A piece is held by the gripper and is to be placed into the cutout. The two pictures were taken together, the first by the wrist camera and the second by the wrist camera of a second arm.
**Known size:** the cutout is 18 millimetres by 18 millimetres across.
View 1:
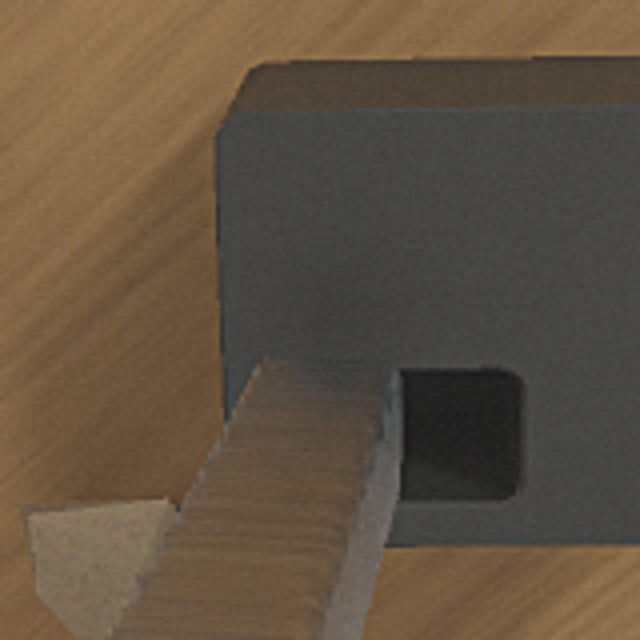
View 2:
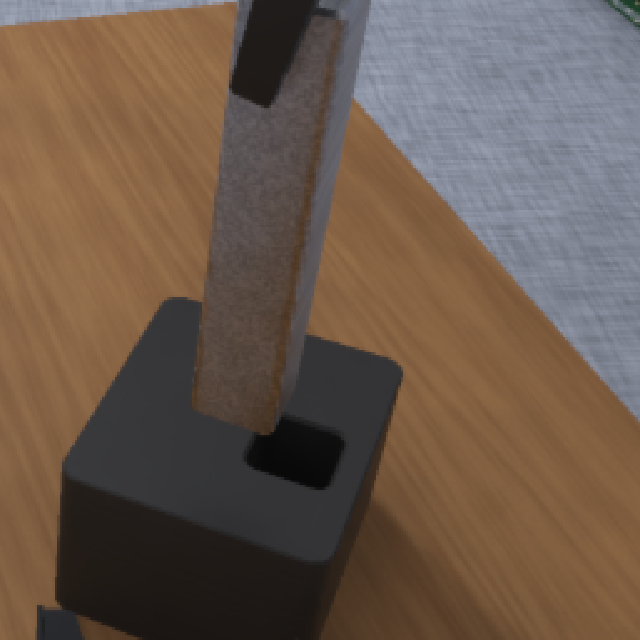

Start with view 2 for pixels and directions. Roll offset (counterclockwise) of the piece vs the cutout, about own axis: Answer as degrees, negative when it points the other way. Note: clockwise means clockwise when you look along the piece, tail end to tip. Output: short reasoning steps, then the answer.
Across its tip, its midline runs from (207, 383) to (280, 409)
Matched to the cutout, that would run from (206, 384) to (280, 408)
So it's rolled about 1° clockwise
Answer: -1
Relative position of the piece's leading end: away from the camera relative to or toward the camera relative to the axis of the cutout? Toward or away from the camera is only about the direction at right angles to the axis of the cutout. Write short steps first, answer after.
View 2: tip at (243, 396), cutout at (296, 449)
View 1: tip at (329, 426), cutout at (450, 439)
Let g be the gap along the axis, d the offset away from view 2's camera, and s the offset to the right in view 2
s ≈ -12.5 mm
In view 2 it looks 7.8 mm out along the axis: 0.73 g + 0.69 d + 0.02 s = 7.8
In view 1 it looks -13.9 mm across the axis (right is positive): 1.0 d + 0.09 s = -13.9
Solving: g = 23.1 mm, d = -12.8 mm
Answer: toward
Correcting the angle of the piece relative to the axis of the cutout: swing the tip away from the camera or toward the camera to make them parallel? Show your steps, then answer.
Tip at (243, 396)
50 mm back along its center line: (273, 201)
If it were straight, that would be at (279, 184)
The difference has a component of 16.8 px toward the camera
At about 3.19 px/mm, that's 16.8 / 3.19 = 5.3 mm
Its tail end leans asin(5.3 / 50) = 6° that way, so its tip points away from the camera
Answer: toward
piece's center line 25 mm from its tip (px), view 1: (296, 509)
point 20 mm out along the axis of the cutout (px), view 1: (455, 496)
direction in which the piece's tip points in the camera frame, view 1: [0.14, -0.27, 0.95]
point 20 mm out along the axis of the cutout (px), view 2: (311, 379)
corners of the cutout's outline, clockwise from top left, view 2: (268, 410), (348, 435), (326, 490), (242, 462)
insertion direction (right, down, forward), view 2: [-0.01, 0.78, 0.63]
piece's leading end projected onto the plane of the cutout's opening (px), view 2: (229, 478)
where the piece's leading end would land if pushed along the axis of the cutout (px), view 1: (334, 366)
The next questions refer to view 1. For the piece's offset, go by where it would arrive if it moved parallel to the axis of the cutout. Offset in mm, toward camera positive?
10.0 mm
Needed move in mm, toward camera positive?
-10.0 mm
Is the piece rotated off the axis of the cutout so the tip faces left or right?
right
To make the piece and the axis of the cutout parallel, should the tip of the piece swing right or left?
left
